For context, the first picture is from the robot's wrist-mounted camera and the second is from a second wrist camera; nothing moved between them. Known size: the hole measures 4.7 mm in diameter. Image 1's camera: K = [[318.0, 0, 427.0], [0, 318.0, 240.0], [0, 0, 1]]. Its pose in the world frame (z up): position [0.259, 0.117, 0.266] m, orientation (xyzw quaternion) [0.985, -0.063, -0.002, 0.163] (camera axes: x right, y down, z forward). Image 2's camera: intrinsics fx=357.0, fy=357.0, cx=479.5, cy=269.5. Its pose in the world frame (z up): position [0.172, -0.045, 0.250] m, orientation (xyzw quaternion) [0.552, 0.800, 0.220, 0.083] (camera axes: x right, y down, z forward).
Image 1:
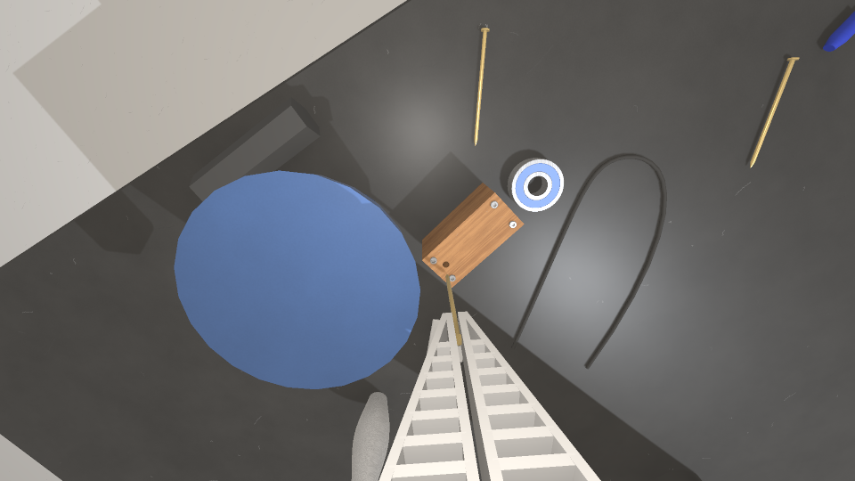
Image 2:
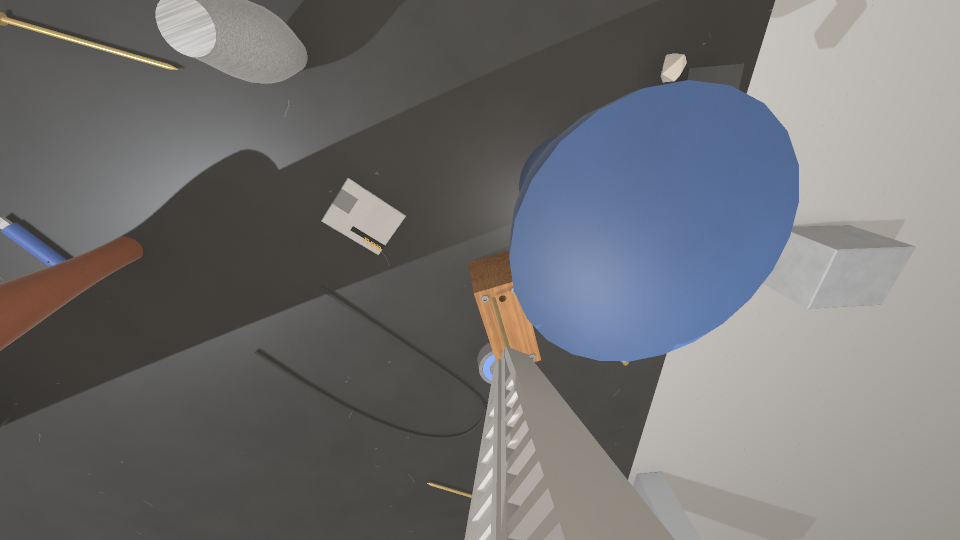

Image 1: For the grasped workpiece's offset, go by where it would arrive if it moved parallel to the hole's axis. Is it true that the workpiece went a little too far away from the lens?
Yes
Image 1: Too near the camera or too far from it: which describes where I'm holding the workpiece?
Too far from it.
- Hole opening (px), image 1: (446, 264)
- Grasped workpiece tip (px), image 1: (446, 274)
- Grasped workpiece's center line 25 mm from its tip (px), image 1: (449, 291)
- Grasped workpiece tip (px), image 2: (493, 296)
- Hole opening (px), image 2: (502, 298)
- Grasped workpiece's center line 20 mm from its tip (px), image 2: (498, 314)
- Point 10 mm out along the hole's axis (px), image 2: (505, 307)
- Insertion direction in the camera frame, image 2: [-0.11, -0.44, 0.89]
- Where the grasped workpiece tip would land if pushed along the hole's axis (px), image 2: (492, 295)
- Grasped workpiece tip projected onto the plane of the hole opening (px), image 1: (446, 273)
